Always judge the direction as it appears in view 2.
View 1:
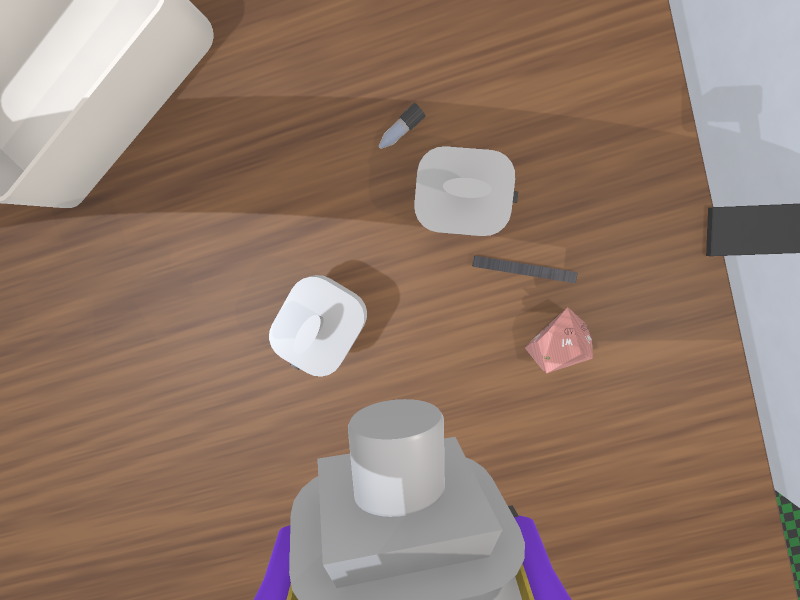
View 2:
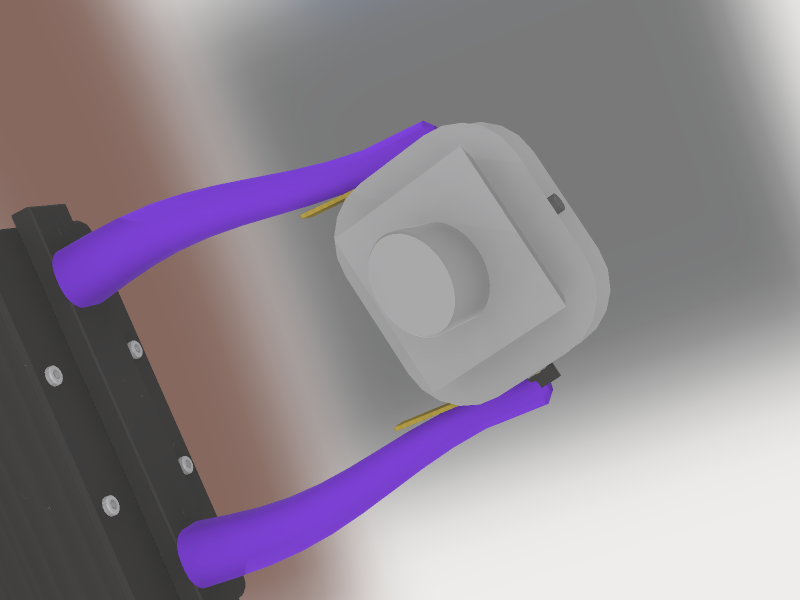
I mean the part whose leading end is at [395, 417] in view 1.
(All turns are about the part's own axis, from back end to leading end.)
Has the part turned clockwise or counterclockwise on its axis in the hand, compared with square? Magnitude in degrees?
10° counterclockwise

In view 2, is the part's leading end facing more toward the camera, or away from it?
Toward

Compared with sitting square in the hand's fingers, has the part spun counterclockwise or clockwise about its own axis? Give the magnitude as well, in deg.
10° counterclockwise
